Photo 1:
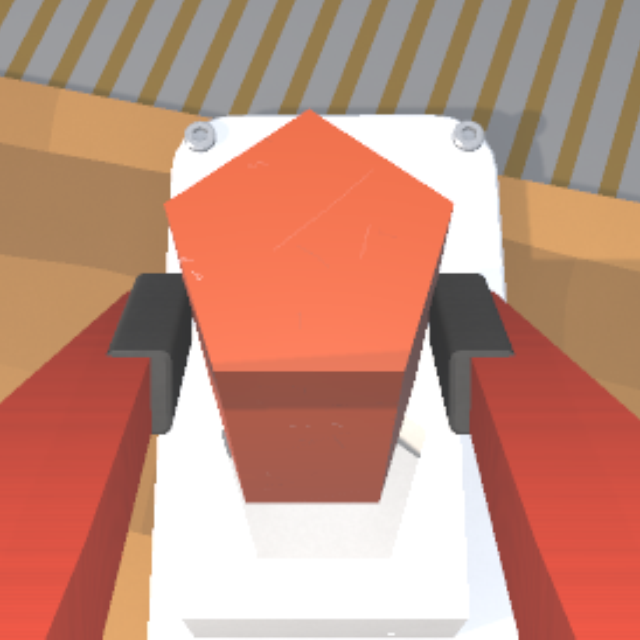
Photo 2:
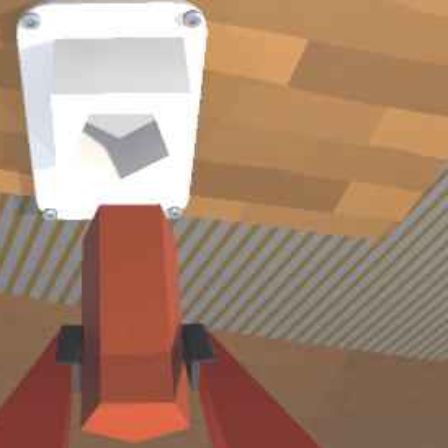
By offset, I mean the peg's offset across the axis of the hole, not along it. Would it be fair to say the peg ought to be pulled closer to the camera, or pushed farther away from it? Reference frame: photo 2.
pushed

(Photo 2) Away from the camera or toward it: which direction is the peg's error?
Toward the camera.

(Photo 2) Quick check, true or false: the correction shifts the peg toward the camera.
False

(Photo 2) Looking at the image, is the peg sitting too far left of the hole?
No

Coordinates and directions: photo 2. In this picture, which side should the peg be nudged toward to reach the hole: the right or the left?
It should be nudged toward the left.
